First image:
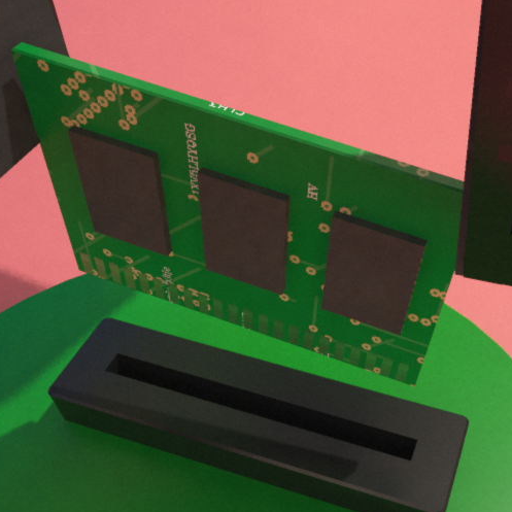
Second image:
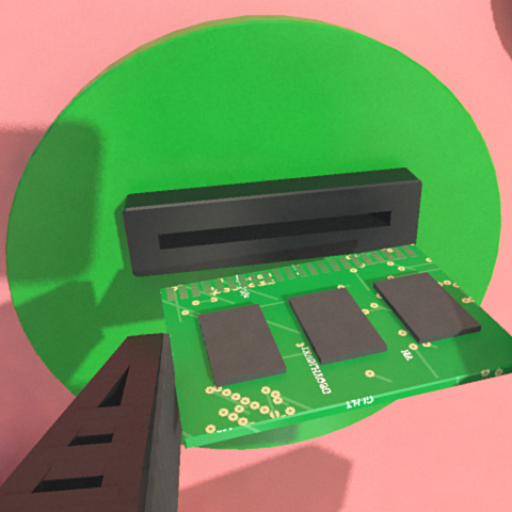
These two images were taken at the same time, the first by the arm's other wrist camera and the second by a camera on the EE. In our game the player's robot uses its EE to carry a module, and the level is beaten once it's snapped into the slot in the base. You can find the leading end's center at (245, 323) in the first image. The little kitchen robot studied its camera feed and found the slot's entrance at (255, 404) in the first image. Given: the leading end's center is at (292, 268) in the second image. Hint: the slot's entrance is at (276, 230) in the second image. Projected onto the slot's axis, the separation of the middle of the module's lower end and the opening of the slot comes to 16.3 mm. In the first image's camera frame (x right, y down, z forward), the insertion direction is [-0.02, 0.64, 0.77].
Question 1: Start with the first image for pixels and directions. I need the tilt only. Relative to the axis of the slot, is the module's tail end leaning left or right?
Right
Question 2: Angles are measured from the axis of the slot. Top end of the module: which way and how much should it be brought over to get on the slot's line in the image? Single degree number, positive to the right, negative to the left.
-6°
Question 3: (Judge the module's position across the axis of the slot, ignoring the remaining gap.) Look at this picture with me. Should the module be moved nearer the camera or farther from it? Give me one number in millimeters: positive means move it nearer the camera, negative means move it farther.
+1.2 mm
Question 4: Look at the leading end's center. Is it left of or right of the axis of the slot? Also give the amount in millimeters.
0.7 mm right
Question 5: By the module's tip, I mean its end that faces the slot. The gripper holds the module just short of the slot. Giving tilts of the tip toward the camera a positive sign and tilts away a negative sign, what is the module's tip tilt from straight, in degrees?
-4°
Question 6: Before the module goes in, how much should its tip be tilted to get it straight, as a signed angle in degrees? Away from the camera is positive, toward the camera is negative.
-4°
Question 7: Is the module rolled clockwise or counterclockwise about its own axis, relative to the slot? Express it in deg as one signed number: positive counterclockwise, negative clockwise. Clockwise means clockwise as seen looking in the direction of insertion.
0
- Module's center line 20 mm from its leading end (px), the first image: (242, 202)
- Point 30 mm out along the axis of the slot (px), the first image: (225, 250)
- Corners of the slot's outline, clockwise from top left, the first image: (117, 353), (417, 439), (411, 461), (104, 370)
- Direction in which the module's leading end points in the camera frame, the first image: [-0.13, 0.61, 0.78]
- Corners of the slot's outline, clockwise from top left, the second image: (157, 234), (391, 210), (390, 225), (160, 249)
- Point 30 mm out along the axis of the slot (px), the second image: (311, 326)
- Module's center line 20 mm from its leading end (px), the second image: (337, 345)
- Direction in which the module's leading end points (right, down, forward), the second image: [-0.22, -0.40, 0.89]
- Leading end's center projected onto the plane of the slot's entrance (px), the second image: (275, 224)
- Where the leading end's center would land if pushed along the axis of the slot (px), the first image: (259, 396)
